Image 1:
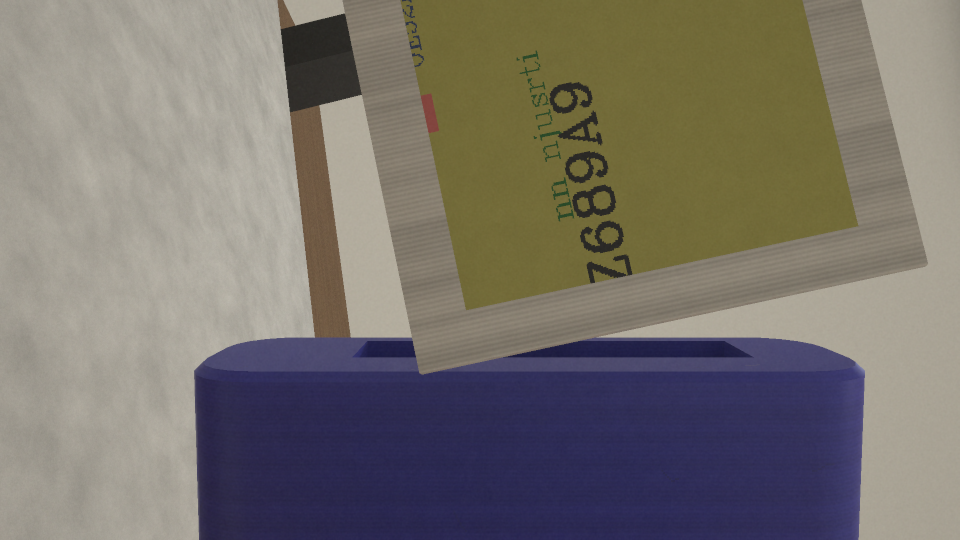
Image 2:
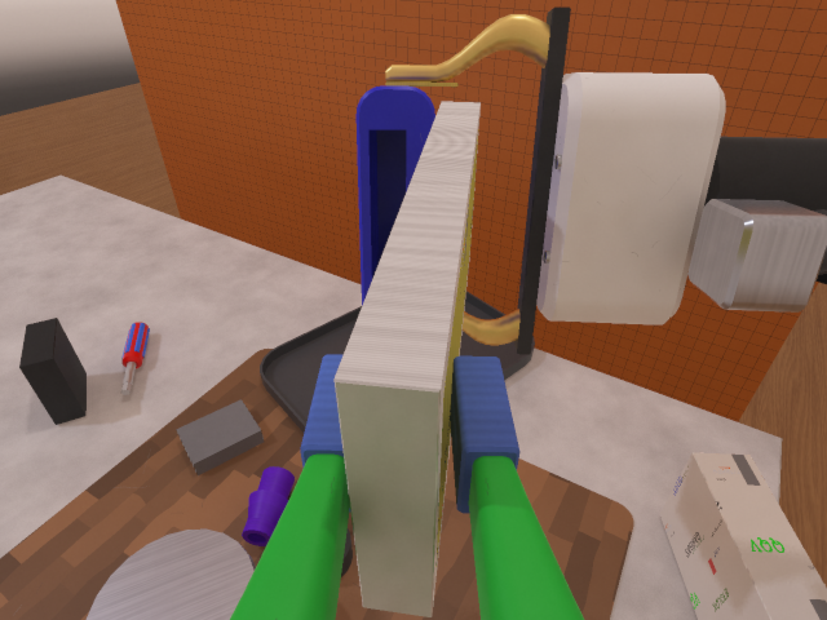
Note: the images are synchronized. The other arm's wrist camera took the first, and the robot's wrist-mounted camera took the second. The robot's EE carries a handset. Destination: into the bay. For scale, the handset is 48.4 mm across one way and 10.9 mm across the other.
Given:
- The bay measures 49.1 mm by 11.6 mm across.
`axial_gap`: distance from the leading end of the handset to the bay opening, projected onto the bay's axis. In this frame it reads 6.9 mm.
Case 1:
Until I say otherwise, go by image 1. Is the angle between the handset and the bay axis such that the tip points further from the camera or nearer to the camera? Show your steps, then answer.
If it were straight, the handset would be seen about 82° from end-on
It's seen about 87° from end-on
Its tail end leans 87 - 82 = 5° further from the camera, so its tip points nearer to the camera
=> Nearer
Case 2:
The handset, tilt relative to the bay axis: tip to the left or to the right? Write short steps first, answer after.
Tip at (661, 320)
30 mm back along its center line: (596, 34)
If it were straight, that would be at (666, 14)
The difference has a component of 69.2 px to the left
At about 10.16 px/mm, that's 69.2 / 10.16 = 6.8 mm
Its tail end leans asin(6.8 / 30) = 13° that way, so its tip points to the right
=> Right
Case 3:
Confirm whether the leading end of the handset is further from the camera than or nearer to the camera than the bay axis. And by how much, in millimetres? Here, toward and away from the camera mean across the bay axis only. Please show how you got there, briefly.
Image 1: tip at (661, 320), bay at (549, 348)
Image 2: tip at (457, 184), bay at (388, 209)
Let g be the gap along the axis, d the offset away from image 1's camera, and s the offset to the right in image 1
s ≈ 12.5 mm
In image 1 it looks 3.0 mm out along the axis: 0.98 g + 0.18 d - 0.01 s = 3.0
In image 2 it looks 19.1 mm across the axis (right is positive): -1.0 d - 0.07 s = 19.1
Solving: g = 6.9 mm, d = -20.0 mm
=> 20.0 mm nearer
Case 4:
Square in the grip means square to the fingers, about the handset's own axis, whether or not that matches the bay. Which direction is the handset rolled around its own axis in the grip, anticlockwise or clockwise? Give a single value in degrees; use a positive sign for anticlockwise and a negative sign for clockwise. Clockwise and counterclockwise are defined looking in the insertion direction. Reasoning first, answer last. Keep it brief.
Across its tip, its midline runs from (425, 370) to (897, 269)
Square in the fingers, that would run from (425, 370) to (899, 269)
So it's rolled about 1° anticlockwise
=> 1
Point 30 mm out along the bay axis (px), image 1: (550, 115)
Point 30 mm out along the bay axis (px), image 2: (382, 232)
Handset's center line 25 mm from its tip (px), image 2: (450, 219)
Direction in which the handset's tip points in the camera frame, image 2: [0.14, -0.58, 0.81]
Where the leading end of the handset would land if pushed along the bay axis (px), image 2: (455, 180)
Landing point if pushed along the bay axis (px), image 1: (660, 388)
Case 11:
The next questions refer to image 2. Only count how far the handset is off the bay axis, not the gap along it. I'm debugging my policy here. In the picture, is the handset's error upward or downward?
Upward
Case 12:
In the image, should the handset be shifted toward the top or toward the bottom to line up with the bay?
Toward the bottom
